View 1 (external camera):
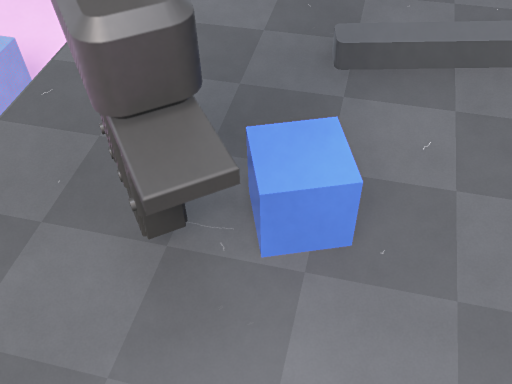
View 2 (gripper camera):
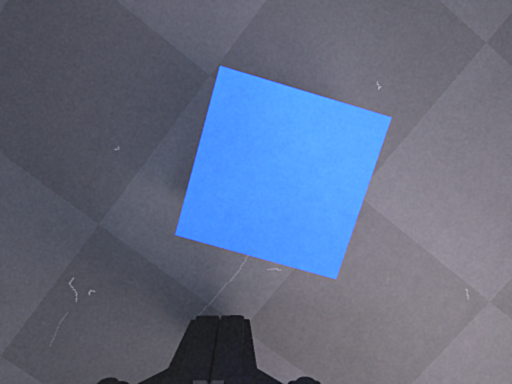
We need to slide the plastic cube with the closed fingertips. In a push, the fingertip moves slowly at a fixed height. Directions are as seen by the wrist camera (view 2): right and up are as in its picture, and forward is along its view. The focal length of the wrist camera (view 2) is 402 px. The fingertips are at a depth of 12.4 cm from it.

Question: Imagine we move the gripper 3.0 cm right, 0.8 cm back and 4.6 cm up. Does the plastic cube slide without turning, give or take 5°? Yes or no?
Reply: No
